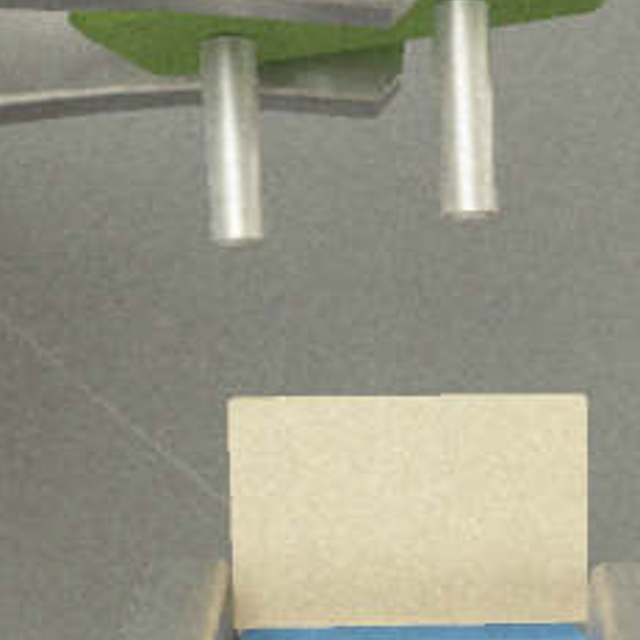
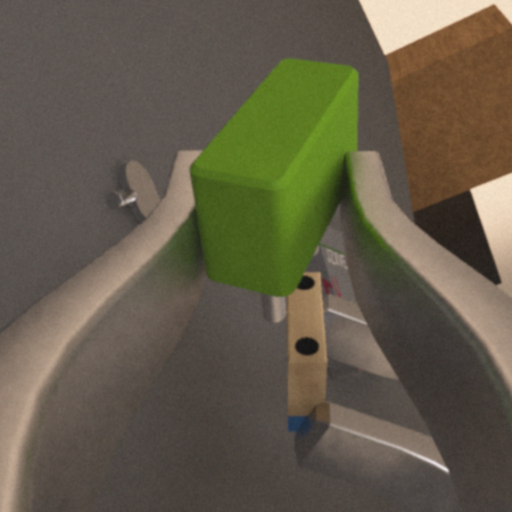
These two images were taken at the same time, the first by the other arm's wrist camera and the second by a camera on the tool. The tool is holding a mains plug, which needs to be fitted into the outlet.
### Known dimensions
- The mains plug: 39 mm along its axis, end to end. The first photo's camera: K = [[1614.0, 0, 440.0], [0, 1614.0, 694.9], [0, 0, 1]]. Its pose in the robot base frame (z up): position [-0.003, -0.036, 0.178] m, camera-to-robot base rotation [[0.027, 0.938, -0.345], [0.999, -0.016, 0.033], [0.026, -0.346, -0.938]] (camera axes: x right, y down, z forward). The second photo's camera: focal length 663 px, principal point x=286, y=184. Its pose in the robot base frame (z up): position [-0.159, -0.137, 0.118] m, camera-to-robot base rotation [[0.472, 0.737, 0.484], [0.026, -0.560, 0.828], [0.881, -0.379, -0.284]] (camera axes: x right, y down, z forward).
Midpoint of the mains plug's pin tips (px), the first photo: x=352, y=236
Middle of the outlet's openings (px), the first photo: x=406, y=397
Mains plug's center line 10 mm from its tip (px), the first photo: x=345, y=103
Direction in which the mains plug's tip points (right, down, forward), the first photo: [0.05, 0.99, 0.09]
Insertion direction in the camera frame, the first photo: [0.01, 0.99, 0.14]
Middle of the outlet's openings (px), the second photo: x=305, y=312
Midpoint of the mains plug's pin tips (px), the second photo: x=292, y=282
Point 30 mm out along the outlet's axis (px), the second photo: x=308, y=199
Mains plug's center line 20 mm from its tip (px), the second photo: x=287, y=203
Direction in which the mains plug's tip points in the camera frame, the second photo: [0.05, 0.81, 0.59]
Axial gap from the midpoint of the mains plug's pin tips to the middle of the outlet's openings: 12.4 mm
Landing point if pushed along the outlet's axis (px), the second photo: x=291, y=325
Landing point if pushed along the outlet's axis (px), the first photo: x=355, y=399
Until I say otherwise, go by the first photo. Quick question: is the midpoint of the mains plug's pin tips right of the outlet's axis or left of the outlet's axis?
Left
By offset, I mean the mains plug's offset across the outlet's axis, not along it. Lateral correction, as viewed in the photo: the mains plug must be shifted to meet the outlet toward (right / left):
Right
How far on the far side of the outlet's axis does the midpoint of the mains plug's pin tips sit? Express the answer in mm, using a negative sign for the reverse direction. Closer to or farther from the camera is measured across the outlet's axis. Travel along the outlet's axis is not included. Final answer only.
2.8
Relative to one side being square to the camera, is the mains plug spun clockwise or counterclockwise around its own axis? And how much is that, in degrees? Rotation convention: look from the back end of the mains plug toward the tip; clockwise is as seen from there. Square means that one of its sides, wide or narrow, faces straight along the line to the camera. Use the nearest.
20° clockwise
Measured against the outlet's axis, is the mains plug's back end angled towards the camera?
No
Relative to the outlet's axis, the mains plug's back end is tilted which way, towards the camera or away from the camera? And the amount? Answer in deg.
3° away
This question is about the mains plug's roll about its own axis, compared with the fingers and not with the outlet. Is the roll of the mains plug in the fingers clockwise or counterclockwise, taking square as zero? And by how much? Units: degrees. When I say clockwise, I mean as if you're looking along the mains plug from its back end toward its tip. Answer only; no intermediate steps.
22° clockwise
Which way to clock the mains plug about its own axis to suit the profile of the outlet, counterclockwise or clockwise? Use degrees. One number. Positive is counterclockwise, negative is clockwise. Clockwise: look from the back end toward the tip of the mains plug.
22
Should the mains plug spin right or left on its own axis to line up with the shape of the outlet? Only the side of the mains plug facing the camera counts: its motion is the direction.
Right
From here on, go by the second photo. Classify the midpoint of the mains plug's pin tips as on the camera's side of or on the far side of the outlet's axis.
Camera's side
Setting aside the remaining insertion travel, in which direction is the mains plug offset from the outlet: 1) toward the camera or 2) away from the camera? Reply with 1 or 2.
1
